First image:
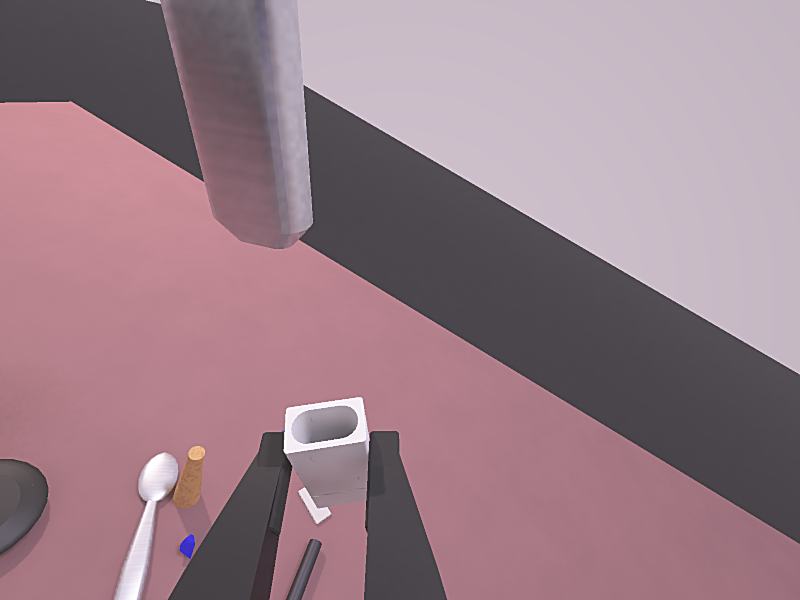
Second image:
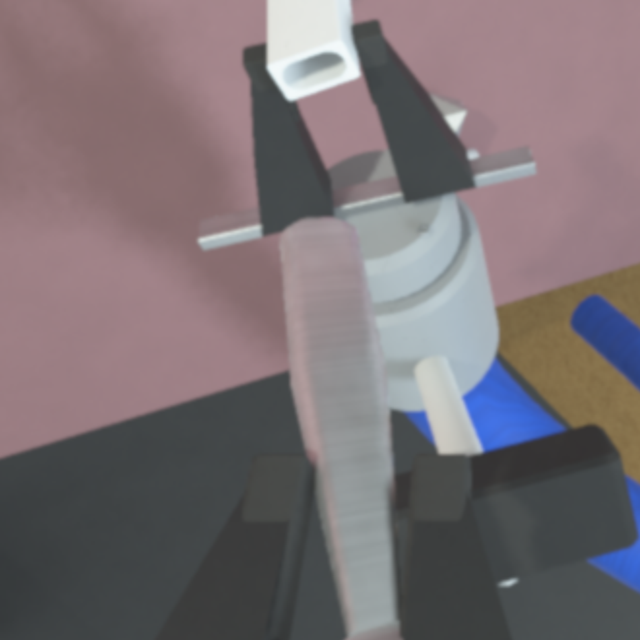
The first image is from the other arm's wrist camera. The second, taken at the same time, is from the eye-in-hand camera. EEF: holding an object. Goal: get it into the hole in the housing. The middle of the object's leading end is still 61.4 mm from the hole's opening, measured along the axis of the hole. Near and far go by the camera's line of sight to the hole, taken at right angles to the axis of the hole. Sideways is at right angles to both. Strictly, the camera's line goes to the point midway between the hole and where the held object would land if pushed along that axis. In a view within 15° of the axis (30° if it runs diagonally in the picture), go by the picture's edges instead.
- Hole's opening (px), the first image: (325, 423)
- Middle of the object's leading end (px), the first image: (266, 238)
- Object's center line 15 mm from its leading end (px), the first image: (251, 146)
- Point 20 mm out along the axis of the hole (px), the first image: (311, 386)
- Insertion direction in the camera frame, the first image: [0.02, 0.69, 0.72]
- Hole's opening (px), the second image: (314, 71)
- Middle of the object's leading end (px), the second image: (318, 226)
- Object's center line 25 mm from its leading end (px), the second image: (329, 304)
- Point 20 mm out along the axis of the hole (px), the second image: (317, 117)
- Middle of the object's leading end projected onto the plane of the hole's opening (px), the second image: (308, 61)
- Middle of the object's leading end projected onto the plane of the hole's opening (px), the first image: (324, 412)

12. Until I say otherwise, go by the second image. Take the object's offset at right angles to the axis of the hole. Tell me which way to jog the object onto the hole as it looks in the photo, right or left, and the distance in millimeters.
Right, 1 millimeter

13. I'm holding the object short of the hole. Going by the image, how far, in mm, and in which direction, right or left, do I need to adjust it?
1 mm, right

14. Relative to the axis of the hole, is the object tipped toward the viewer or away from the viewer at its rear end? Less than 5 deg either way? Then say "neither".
Toward

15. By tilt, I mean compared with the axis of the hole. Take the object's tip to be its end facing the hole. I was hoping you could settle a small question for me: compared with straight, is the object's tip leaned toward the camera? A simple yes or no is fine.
No

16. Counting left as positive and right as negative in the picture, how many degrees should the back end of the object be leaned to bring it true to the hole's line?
3°

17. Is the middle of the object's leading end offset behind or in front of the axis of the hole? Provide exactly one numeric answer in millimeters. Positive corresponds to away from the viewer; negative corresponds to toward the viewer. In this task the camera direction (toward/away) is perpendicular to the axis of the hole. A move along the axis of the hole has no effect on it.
-3

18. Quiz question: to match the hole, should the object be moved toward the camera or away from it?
Away from it

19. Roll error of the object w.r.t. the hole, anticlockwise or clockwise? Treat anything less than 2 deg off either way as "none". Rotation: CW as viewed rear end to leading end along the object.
Clockwise

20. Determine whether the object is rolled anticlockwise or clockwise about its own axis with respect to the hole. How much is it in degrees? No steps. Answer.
25 deg clockwise

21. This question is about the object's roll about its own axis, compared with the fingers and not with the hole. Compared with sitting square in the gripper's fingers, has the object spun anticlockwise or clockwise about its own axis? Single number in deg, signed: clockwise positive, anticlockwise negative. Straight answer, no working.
8
